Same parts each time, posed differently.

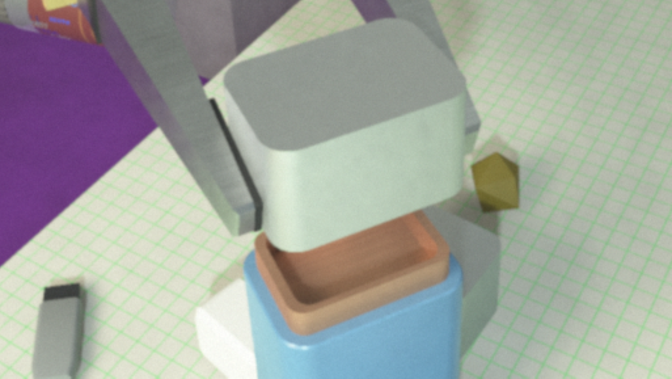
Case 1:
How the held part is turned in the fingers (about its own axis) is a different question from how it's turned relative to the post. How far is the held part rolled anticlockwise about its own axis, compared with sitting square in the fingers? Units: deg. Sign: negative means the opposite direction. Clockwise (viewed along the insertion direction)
0
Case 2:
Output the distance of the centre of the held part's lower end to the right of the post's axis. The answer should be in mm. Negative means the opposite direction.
0.0
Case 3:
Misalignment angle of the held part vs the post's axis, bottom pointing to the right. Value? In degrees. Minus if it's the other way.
0
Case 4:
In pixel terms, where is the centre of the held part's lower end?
(347, 177)
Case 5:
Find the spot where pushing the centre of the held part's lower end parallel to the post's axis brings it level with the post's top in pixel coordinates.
(350, 245)
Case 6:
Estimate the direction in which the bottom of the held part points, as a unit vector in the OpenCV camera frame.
[0.06, 0.84, 0.54]
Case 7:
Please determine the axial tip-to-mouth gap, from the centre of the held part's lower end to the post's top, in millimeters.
25.8 mm

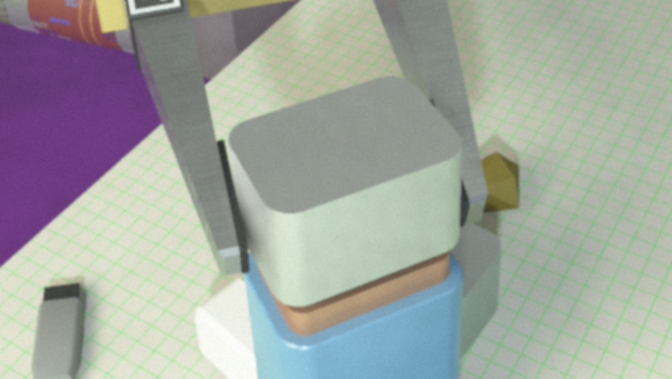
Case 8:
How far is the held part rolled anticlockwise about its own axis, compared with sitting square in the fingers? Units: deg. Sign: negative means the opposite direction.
11
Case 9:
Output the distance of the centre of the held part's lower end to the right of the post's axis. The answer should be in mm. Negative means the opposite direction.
-0.5
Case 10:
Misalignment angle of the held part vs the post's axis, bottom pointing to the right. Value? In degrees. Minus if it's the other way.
0
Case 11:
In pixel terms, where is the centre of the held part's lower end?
(348, 230)
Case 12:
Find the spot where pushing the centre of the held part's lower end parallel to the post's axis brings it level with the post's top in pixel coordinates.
(349, 246)
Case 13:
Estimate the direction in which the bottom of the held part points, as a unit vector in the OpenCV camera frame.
[0.06, 0.84, 0.53]
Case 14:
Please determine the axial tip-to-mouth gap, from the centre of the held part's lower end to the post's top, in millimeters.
6.2 mm

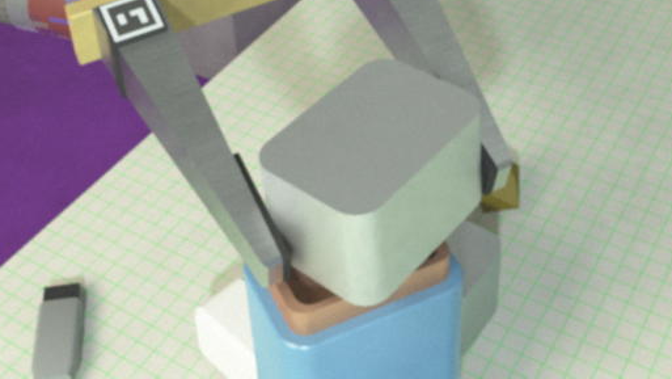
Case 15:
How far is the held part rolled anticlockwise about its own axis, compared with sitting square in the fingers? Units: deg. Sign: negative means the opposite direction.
23
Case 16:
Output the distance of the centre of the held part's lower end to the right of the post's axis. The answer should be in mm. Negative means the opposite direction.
8.0
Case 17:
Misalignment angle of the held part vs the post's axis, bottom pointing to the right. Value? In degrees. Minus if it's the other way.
2
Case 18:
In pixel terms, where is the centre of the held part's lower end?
(378, 218)
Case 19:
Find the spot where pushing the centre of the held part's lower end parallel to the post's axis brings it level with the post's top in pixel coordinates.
(378, 235)
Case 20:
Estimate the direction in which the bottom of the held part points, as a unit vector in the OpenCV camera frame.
[0.10, 0.83, 0.55]
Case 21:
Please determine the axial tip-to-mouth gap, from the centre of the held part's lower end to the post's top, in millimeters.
6.7 mm
